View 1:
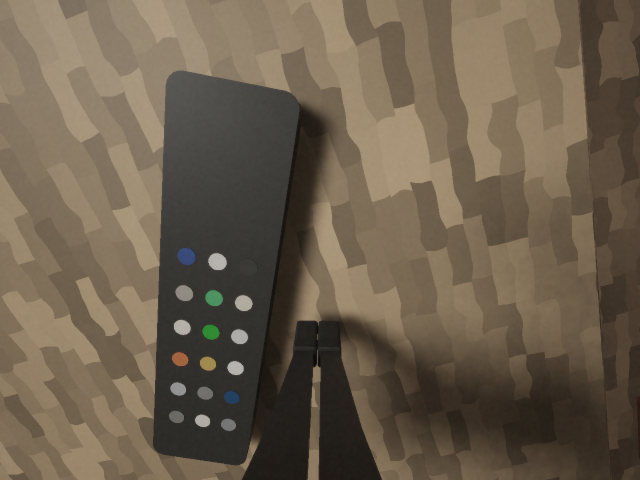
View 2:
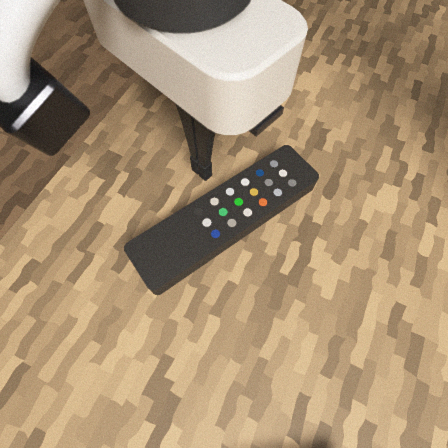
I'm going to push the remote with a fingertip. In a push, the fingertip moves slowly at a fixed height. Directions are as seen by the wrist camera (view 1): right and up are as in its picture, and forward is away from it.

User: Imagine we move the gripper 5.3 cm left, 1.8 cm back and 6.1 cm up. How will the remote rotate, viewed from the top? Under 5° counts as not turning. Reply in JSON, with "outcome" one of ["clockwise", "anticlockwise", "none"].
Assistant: {"outcome": "anticlockwise"}

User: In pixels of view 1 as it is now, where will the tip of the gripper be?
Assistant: [175, 180]
